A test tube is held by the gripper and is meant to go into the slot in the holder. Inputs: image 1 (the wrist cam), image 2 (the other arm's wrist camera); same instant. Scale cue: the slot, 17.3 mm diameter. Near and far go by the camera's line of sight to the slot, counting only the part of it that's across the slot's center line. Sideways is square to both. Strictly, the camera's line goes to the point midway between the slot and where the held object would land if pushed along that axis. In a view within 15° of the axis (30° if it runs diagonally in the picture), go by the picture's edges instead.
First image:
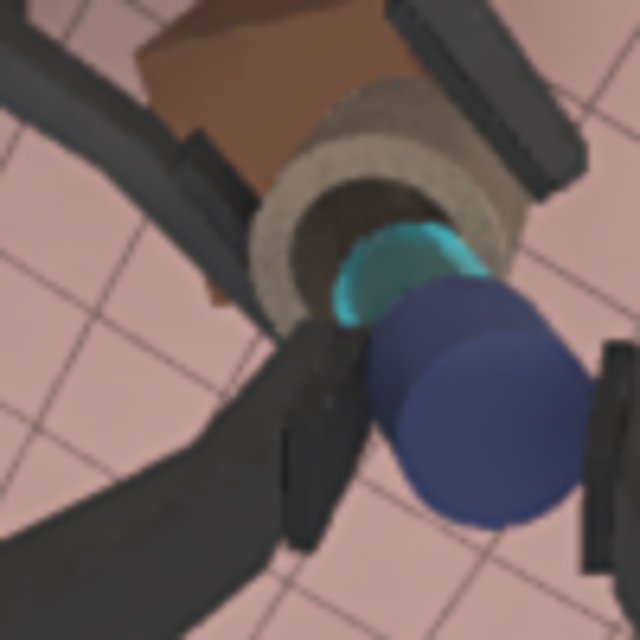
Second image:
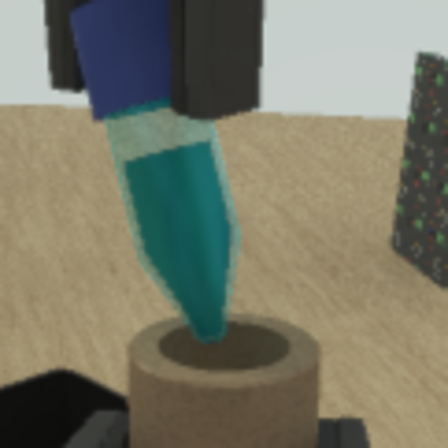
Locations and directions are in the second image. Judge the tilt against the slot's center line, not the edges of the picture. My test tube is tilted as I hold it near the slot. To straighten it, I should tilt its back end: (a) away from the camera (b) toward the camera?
b
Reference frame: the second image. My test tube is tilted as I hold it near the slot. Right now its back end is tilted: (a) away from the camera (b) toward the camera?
a
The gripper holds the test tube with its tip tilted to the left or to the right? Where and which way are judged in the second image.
The tip is tilted to the right.
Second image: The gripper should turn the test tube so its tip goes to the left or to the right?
So the tip goes to the left.
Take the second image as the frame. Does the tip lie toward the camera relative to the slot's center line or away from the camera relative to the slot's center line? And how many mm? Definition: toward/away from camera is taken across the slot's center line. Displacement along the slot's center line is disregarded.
Toward, 0.4 mm
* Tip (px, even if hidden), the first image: (383, 253)
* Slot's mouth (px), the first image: (376, 263)
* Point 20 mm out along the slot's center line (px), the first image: (339, 336)
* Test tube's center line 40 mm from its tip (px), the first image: (486, 410)
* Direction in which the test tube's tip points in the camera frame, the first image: [-0.37, -0.22, 0.90]
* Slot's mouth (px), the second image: (224, 345)
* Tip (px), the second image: (213, 340)
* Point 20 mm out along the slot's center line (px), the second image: (226, 194)
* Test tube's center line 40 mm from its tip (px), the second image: (138, 35)
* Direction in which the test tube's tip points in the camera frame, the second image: [0.23, 0.97, 0.09]
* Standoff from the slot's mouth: 0.7 mm
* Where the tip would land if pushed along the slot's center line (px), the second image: (213, 346)
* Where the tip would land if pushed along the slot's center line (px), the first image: (384, 250)
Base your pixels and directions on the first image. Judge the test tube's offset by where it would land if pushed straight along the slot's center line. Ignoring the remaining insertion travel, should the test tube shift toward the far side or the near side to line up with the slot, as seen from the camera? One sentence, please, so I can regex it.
It should shift toward the far side.
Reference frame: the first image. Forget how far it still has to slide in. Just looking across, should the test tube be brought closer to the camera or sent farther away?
farther away
